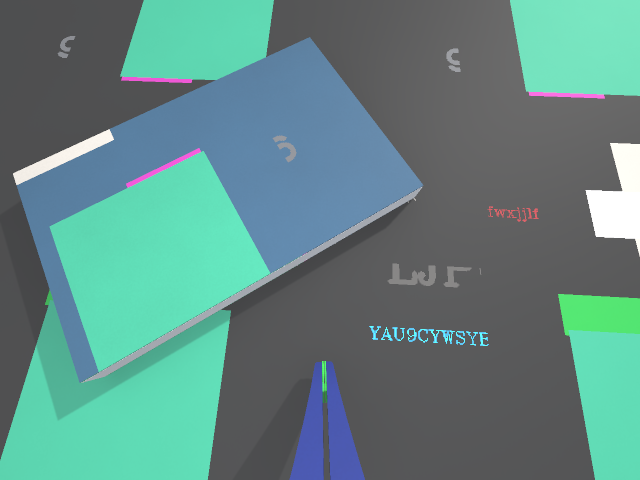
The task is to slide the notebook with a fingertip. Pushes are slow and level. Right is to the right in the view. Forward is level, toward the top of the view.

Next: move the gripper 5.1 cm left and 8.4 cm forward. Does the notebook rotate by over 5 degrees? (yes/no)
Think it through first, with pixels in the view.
The push goes from [324, 366] to [215, 173].
In the view, it goes mostly up.
The center of mass is at [220, 186].
The push's line passes through the center of mass.
Pushing up, through the center of mass, slides it with almost no turn.
Answer: no

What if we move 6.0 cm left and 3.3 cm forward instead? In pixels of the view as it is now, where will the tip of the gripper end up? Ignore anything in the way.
[182, 280]
